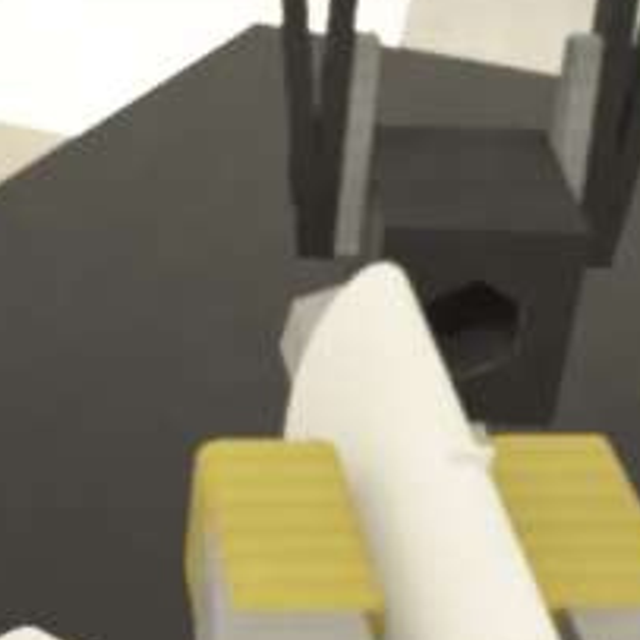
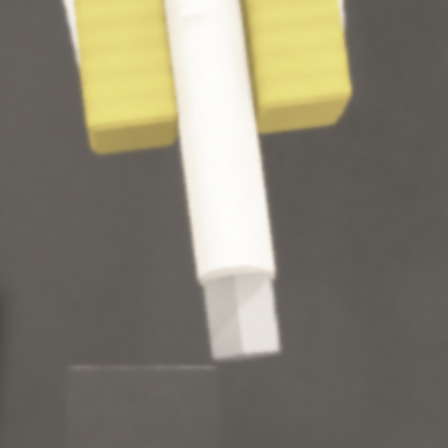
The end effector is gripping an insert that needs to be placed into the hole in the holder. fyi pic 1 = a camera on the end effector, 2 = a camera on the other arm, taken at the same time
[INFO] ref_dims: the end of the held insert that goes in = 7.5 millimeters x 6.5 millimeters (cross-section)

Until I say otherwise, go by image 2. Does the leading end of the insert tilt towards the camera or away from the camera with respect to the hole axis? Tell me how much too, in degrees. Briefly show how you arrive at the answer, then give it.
If it were straight, the insert would be seen about 90° from end-on
It's seen about 95° from end-on
Its rear end leans 95 - 90 = 5° away from the camera, so its leading end points towards the camera
Answer: 5° towards

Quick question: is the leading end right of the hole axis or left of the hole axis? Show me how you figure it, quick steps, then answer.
Leading end at (247, 356), hole at (142, 367)
Gap along the axis ≈ 1.2 mm
Pushed straight in, it lands at (247, 367)
Its miss has a component of 104.6 px right
Scale that way ≈ 9.92 px/mm
Offset = 104.6 / 9.92 = 10.5 mm
Answer: right

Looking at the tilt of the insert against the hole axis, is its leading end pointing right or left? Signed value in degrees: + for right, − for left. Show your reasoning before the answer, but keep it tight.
Leading end at (247, 356)
30 mm back along its center line: (209, 61)
If it were straight, that would be at (248, 52)
The difference has a component of 38.8 px left
At about 10.01 px/mm, that's 38.8 / 10.01 = 3.9 mm
Its rear end leans asin(3.9 / 30) = 7° that way, so its leading end points right
Answer: 7

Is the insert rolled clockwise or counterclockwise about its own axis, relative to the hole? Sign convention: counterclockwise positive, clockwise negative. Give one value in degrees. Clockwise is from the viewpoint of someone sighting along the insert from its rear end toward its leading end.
-9
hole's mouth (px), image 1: (470, 329)
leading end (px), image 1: (328, 326)
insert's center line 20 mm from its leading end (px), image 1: (379, 478)
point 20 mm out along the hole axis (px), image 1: (506, 458)
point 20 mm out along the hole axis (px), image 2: (142, 167)
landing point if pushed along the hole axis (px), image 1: (327, 320)
